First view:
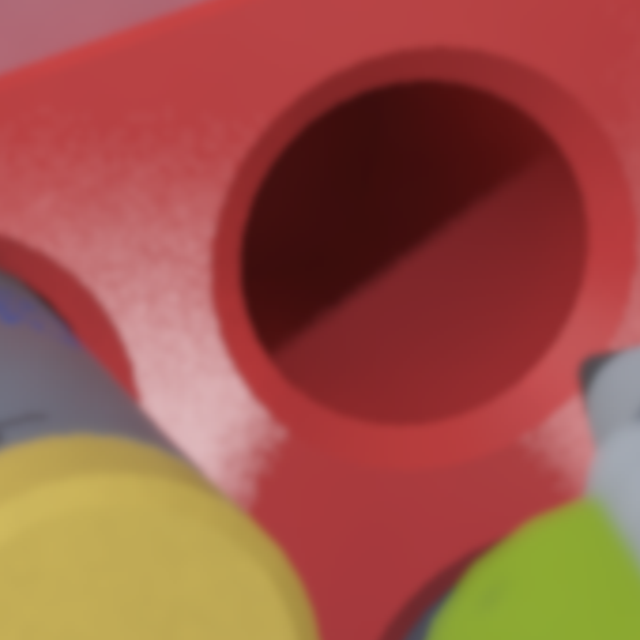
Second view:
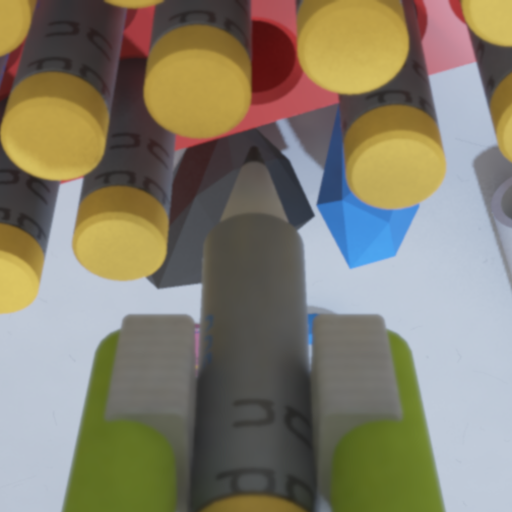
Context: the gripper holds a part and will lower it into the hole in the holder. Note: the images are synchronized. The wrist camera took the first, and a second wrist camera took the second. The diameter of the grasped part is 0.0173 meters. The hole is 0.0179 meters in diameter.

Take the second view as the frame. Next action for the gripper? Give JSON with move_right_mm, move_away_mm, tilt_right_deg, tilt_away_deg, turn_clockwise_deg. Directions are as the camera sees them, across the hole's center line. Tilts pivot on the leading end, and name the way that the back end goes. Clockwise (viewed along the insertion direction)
{"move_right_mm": -0.2, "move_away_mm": -0.1, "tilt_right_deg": 0, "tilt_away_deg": 0, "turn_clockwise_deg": 0}
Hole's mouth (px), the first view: [423, 261]
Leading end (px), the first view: [596, 372]
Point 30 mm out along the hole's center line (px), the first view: [604, 378]
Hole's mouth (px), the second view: [253, 62]
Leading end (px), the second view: [254, 149]
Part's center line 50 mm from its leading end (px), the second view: [253, 344]
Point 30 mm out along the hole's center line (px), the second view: [253, 150]
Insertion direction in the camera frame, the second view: [0.00, -0.70, 0.72]
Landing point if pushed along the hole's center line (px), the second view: [254, 63]
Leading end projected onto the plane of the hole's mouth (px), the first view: [419, 258]
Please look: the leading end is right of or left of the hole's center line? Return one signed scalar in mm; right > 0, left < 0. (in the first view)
-0.2
